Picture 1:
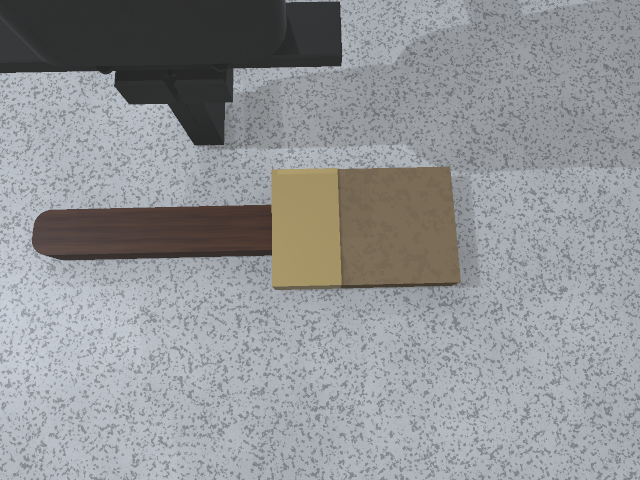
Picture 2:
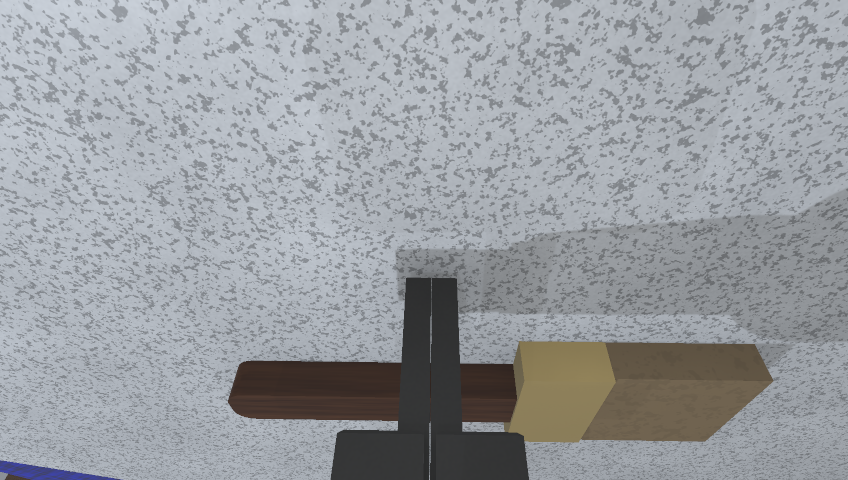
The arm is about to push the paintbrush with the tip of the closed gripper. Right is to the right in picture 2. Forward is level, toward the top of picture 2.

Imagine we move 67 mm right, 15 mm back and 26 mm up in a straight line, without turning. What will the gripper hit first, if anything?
Nothing
